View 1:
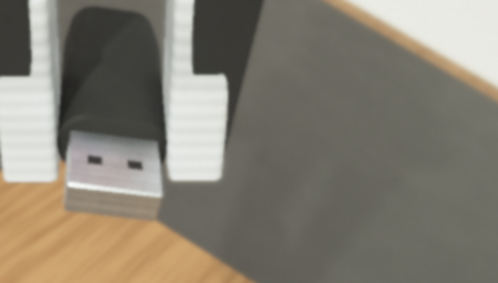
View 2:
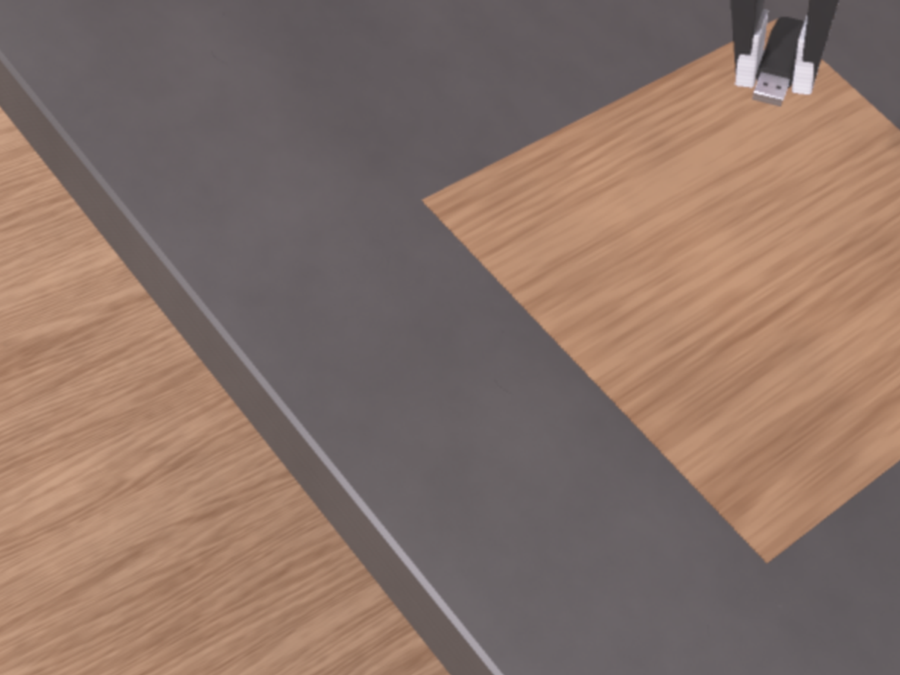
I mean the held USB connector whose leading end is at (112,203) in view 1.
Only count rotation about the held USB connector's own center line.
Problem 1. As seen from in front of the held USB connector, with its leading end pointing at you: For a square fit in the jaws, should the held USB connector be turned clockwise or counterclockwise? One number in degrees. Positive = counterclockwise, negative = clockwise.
9
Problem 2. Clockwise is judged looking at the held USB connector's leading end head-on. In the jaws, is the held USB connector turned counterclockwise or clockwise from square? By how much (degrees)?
9 degrees clockwise
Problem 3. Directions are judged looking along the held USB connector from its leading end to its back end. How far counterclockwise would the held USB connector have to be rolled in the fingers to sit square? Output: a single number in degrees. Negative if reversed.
9
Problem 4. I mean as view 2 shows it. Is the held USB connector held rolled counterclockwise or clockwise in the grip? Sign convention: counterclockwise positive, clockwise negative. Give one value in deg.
-9
